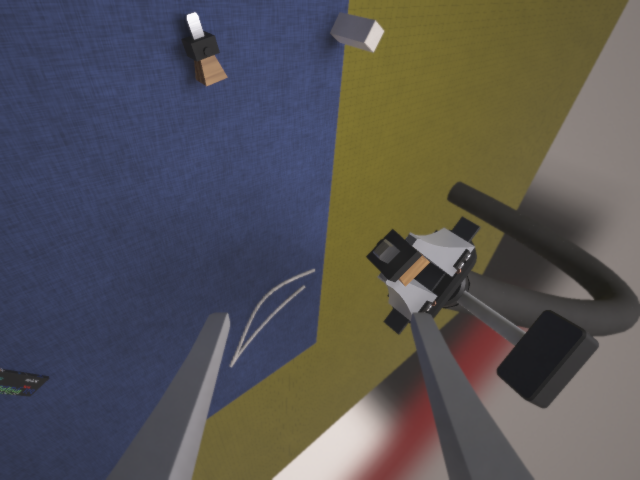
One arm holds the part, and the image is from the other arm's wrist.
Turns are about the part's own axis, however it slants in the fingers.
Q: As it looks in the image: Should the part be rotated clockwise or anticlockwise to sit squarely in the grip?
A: Anticlockwise

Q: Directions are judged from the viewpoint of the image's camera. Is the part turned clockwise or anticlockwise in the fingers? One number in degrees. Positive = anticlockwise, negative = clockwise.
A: -8.2

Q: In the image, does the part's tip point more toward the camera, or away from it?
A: Toward
